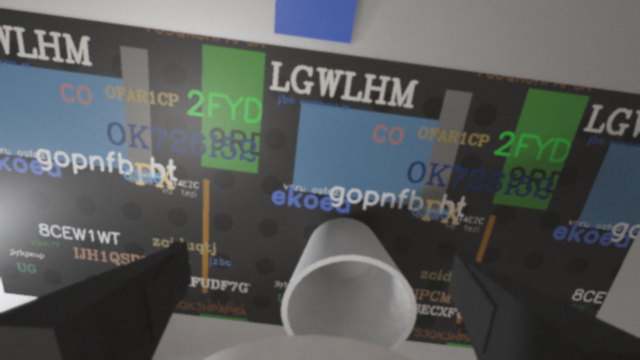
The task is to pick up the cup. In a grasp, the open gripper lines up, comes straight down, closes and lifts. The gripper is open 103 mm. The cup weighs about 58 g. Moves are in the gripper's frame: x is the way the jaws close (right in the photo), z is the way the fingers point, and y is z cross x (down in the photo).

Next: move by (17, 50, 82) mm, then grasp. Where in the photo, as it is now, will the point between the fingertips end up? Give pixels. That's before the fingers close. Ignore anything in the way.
(344, 261)

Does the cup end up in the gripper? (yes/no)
yes
